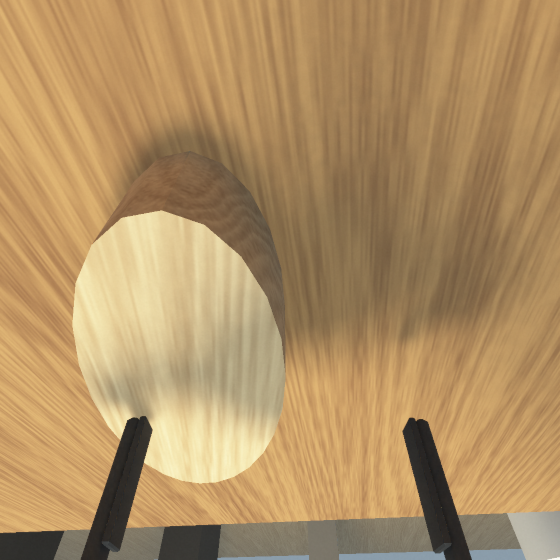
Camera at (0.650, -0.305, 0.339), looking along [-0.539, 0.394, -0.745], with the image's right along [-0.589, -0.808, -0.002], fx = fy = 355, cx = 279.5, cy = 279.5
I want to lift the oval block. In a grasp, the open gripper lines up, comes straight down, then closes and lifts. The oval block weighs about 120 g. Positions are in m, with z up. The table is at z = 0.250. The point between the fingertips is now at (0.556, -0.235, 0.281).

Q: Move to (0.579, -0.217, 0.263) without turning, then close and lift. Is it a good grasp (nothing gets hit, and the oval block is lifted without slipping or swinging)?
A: Yes.
